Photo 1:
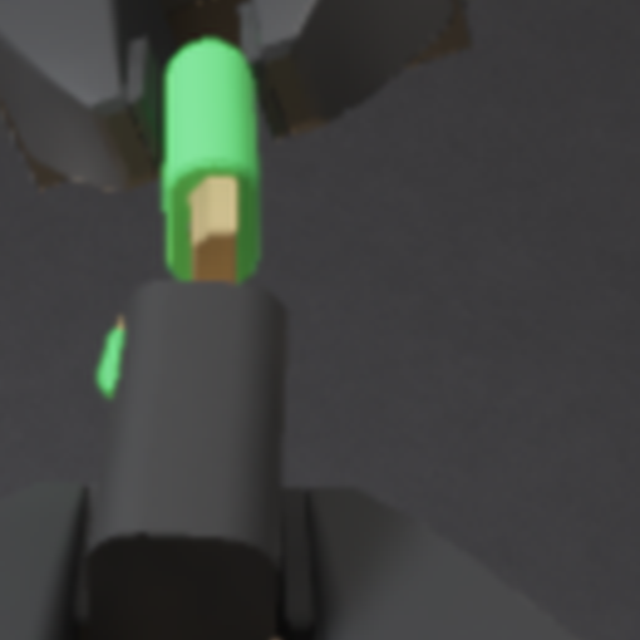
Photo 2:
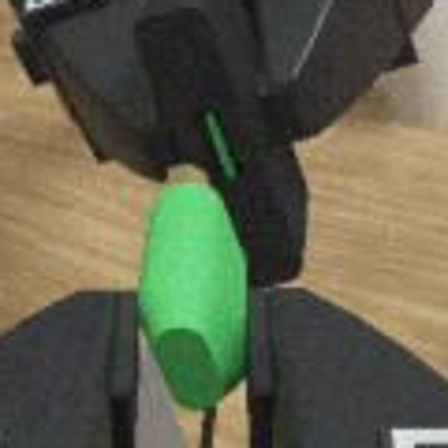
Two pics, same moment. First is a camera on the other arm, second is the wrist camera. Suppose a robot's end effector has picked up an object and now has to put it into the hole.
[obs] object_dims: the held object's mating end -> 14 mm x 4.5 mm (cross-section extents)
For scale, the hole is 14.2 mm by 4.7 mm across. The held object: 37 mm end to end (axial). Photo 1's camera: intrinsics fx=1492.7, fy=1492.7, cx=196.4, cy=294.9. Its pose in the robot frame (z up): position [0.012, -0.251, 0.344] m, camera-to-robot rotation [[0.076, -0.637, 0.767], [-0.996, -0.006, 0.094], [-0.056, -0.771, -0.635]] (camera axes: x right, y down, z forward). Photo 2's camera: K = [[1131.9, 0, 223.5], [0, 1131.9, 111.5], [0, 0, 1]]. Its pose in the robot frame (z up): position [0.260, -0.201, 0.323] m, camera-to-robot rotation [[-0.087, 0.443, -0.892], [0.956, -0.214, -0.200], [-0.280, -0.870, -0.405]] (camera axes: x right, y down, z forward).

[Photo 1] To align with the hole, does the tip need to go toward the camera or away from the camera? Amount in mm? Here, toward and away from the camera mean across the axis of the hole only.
Away, 1.6 mm

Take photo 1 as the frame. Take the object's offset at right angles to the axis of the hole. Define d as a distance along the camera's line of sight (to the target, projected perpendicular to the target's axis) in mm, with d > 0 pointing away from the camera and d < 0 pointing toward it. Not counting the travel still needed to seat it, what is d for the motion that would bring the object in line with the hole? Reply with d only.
1.6

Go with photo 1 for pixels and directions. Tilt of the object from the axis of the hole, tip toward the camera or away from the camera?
Toward

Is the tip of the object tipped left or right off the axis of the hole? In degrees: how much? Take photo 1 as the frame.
Right, 4.3°

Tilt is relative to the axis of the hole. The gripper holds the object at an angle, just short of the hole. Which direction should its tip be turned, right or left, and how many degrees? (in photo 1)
Left, 4.3 degrees
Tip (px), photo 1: [213, 285]
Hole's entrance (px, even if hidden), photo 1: [203, 474]
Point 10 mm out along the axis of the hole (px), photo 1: [210, 392]
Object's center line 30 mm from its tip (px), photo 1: [210, 115]
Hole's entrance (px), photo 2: [219, 148]
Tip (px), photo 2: [201, 206]
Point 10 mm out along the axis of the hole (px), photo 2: [212, 176]
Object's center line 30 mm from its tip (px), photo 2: [191, 332]
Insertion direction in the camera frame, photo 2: [0.10, -0.39, 0.92]
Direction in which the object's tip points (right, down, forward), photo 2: [0.02, -0.40, 0.92]
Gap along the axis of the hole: 23.1 mm
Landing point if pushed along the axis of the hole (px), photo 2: [219, 138]
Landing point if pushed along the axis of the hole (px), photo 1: [197, 461]
